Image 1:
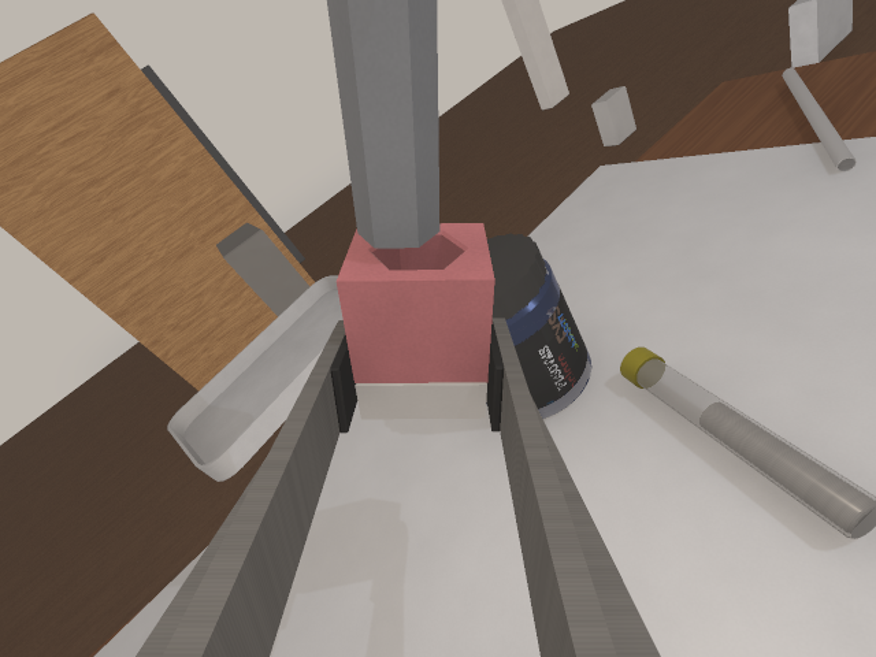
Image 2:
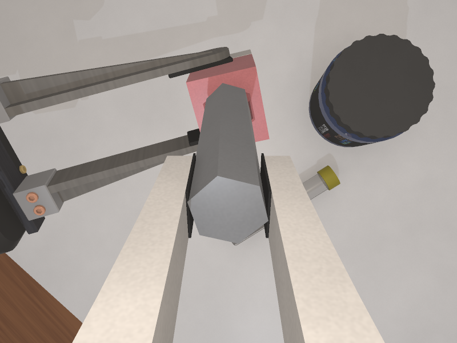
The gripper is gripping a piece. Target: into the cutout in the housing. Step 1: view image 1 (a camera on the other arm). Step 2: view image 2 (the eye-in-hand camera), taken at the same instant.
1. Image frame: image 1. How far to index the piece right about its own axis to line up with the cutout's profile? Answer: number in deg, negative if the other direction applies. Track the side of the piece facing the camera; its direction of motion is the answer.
-2

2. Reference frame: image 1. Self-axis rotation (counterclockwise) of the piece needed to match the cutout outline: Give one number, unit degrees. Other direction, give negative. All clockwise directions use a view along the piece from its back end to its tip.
-2

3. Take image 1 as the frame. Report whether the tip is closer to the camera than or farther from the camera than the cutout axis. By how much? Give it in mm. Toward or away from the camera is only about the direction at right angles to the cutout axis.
Farther, 1 mm

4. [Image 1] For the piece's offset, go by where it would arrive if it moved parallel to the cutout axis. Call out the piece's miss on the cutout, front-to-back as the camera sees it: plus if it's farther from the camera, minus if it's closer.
+1 mm

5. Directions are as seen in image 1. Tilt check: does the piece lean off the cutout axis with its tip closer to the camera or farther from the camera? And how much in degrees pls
0°

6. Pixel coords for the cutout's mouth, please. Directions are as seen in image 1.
[418, 248]

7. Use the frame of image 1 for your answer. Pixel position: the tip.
[398, 232]

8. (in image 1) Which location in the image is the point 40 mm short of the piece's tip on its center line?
[383, 27]

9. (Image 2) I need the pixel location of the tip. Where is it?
[228, 104]

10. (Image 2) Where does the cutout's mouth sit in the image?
[229, 111]

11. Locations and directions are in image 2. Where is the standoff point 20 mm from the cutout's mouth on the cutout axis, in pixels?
[229, 128]

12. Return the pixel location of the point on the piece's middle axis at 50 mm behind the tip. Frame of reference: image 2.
[228, 154]

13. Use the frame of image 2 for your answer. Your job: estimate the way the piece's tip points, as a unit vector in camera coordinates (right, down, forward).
[0.00, -0.47, 0.88]

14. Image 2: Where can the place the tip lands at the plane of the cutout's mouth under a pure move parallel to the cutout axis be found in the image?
[228, 102]

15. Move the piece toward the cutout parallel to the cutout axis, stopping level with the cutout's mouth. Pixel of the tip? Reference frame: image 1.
[399, 248]
